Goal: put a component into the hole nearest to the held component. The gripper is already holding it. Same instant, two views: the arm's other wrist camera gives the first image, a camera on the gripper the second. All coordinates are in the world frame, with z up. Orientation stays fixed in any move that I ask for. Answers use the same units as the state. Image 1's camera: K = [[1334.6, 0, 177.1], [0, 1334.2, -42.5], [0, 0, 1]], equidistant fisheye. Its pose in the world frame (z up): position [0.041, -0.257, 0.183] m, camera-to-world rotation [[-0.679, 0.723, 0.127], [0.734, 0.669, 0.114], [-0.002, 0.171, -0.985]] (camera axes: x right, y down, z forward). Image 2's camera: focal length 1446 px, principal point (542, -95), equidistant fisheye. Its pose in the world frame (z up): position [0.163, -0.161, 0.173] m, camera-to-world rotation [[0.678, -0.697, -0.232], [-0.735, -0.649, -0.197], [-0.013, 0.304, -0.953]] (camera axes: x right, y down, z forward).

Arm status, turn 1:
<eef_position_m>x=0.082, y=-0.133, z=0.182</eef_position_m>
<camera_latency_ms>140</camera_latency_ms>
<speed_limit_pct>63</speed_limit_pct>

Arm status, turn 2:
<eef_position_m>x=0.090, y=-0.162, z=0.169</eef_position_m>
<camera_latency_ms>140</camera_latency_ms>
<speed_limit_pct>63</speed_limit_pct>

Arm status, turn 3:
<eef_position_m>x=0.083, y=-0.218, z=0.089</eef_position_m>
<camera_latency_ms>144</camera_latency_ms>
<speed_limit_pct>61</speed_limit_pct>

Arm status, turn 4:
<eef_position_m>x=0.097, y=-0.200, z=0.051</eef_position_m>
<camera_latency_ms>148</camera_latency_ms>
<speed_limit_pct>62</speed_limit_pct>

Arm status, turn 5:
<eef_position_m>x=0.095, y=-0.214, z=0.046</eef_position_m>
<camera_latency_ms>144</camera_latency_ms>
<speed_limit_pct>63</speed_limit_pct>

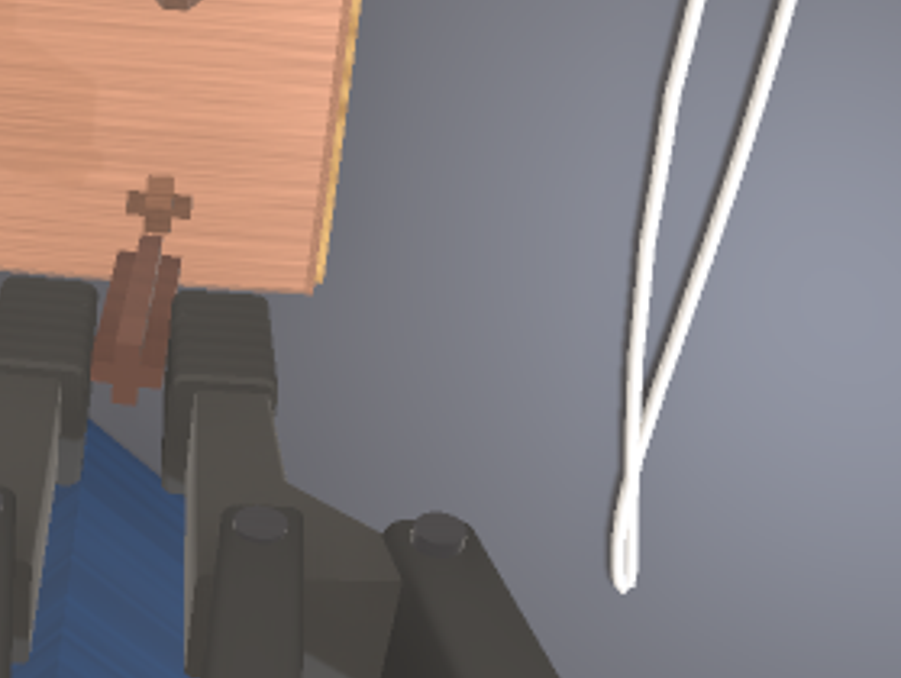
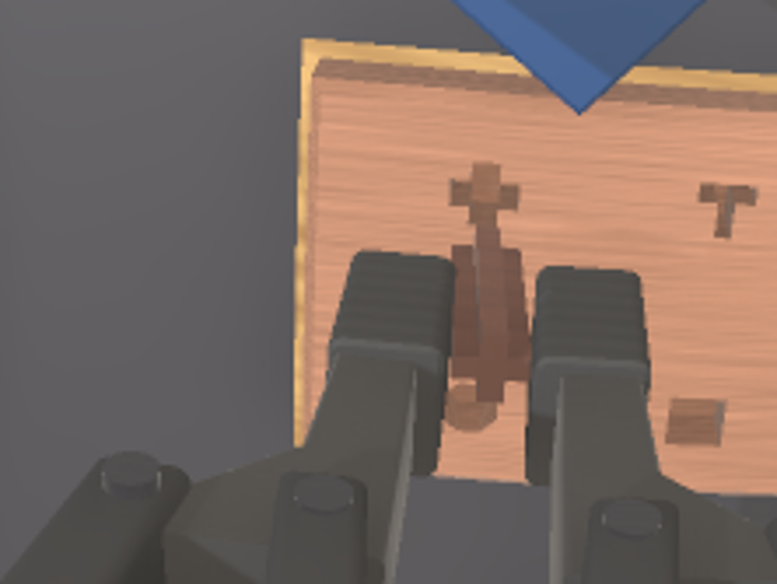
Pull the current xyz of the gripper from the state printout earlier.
x=0.095, y=-0.214, z=0.046
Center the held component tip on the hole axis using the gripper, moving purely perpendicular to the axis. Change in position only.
x=0.000, y=0.001, z=0.000
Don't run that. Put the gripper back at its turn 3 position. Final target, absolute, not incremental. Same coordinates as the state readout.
x=0.083, y=-0.218, z=0.089
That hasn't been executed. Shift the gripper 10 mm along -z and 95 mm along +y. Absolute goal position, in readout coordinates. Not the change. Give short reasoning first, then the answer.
Now at x=0.095, y=-0.214, z=0.046
Move by x=0.000, y=0.095, z=-0.010
x: 0.095 + 0.000 = 0.095
y: -0.214 + 0.095 = -0.119
z: 0.046 - 0.010 = 0.036
Answer: x=0.095, y=-0.119, z=0.036
